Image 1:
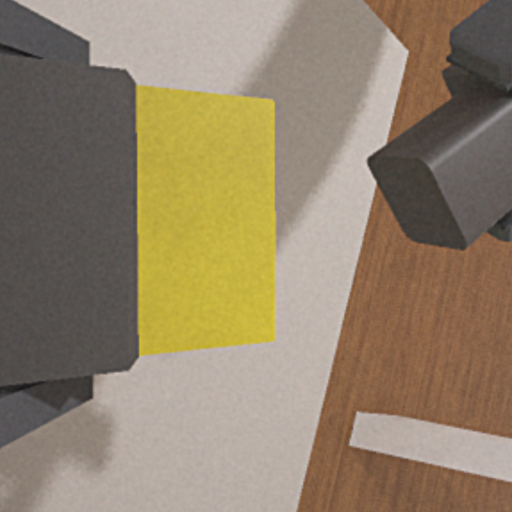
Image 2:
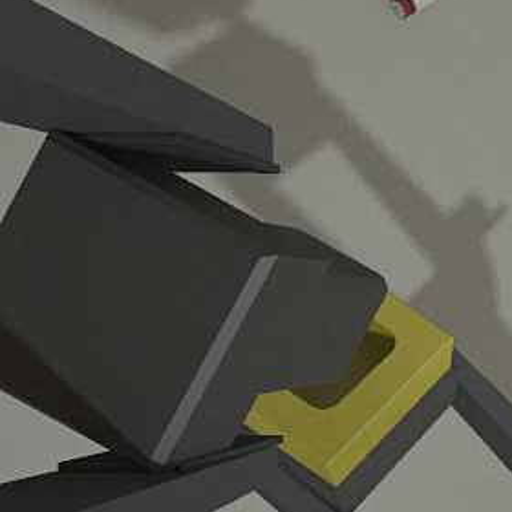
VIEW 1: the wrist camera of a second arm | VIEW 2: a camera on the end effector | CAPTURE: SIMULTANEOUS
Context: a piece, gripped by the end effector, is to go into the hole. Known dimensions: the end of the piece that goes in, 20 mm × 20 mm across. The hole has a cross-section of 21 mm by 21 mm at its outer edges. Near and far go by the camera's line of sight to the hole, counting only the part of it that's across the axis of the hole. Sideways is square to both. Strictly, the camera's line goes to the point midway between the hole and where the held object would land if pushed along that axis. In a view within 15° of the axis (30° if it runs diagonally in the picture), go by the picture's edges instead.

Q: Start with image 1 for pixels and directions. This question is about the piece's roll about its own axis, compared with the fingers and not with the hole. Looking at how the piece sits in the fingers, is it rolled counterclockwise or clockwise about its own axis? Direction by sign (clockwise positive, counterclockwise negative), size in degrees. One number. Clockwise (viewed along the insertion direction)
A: 29

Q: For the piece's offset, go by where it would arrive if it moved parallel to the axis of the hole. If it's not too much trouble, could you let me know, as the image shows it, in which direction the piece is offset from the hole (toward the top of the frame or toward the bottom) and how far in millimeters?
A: Toward the top of the frame, 3.4 mm

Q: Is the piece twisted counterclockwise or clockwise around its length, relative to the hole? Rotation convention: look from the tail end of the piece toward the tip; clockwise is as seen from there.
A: counterclockwise

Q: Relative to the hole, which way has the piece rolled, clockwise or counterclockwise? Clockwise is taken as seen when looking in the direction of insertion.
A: counterclockwise

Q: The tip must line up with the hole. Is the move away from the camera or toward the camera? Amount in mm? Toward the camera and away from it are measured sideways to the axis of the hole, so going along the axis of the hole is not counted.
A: away, 4.7 mm

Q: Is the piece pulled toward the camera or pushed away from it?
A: pulled

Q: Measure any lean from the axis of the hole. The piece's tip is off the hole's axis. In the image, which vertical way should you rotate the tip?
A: Up
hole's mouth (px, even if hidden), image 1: [239, 220]
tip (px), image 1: [415, 203]
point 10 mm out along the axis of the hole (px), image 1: [299, 221]
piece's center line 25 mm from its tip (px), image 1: [501, 135]
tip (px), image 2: [310, 304]
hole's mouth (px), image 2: [322, 346]
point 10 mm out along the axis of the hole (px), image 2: [316, 325]
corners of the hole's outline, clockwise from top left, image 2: [233, 352], [319, 280], [403, 340], [325, 416]
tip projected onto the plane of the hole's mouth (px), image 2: [329, 372]
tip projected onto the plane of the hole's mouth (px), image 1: [248, 199]
